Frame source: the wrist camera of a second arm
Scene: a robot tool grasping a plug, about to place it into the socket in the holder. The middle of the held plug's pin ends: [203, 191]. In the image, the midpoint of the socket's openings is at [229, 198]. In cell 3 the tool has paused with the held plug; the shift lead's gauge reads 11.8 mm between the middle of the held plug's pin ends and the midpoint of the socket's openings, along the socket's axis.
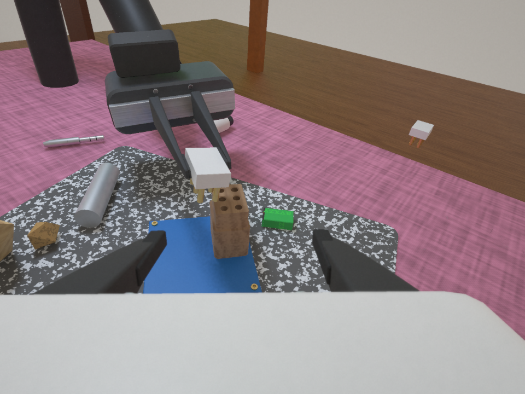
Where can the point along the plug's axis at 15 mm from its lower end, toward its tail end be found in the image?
[205, 175]
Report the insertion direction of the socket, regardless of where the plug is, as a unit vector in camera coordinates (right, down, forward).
[-0.08, 0.78, 0.62]
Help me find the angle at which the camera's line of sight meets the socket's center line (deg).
52
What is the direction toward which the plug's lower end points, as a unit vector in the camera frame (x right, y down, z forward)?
[-0.21, 0.78, 0.59]
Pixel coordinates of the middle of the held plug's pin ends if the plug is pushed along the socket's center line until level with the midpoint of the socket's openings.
[204, 202]
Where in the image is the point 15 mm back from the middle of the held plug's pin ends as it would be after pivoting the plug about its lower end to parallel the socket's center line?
[203, 175]
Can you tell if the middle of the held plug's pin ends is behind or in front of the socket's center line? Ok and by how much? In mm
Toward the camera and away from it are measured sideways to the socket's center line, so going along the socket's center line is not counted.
5.8 mm in front
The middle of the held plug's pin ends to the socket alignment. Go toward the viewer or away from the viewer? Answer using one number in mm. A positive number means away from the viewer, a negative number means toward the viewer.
5.8
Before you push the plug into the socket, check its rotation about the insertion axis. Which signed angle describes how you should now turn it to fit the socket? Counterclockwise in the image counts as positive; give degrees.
-10°
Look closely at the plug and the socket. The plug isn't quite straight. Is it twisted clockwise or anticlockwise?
anticlockwise
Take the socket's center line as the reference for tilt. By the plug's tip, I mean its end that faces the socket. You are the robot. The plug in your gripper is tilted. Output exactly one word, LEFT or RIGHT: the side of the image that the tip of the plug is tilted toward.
LEFT
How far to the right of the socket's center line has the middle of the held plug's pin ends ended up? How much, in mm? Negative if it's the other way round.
-20.8
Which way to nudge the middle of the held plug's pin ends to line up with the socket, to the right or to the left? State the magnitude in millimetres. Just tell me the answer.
20.8 mm right
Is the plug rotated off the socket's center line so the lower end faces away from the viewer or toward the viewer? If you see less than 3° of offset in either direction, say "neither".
neither
